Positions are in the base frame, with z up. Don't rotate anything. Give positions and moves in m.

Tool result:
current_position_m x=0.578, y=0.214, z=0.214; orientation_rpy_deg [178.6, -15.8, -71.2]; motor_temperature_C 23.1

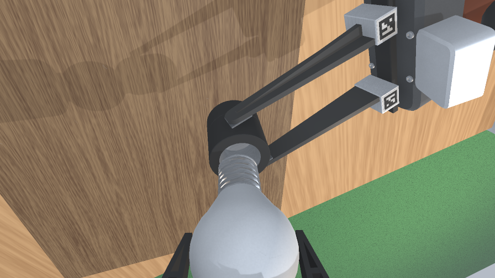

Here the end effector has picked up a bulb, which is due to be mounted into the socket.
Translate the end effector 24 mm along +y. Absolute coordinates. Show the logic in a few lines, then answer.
Now at x=0.578, y=0.214, z=0.214
Move by x=0.000, y=0.024, z=0.000
x: 0.578 + 0.000 = 0.578
y: 0.214 + 0.024 = 0.238
z: 0.214 + 0.000 = 0.214
So: x=0.578, y=0.238, z=0.214
